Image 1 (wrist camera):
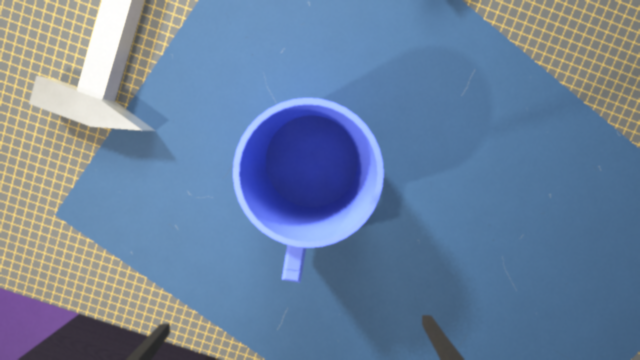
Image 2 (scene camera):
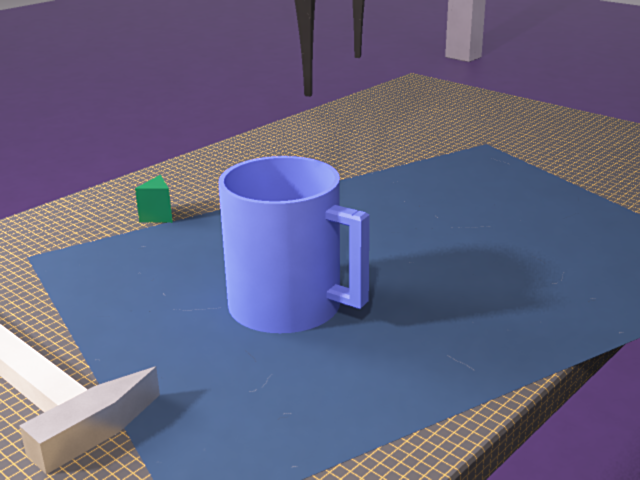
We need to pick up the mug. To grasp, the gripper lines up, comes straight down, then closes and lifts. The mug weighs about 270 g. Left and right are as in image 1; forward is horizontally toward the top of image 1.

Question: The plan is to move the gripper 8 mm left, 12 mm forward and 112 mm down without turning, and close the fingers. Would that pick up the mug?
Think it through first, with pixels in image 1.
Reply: Open fingertips: (228, 218) and (360, 214)
Their height above the table: 71 mm
Way in: clear.
The fingers overlap it by 32 mm from their tips.
Width at the pads: 53 mm
Once gripped, the pads press on it head-on.
Weight: about 270 g
Center of mass: (309, 174), 26 mm horizontally from the middle of where it's gripped
The pads can hold that.
Answer: Yes.
